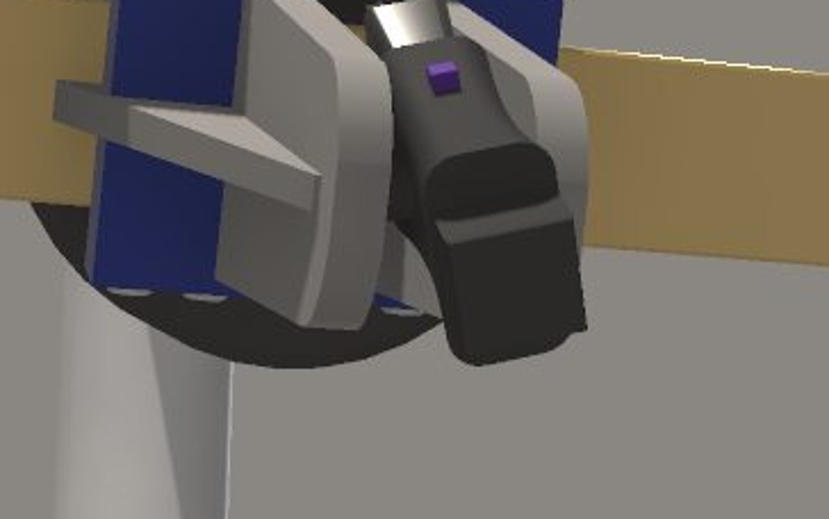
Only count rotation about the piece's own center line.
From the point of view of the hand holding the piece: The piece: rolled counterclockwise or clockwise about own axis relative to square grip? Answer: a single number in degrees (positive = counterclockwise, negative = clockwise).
-17
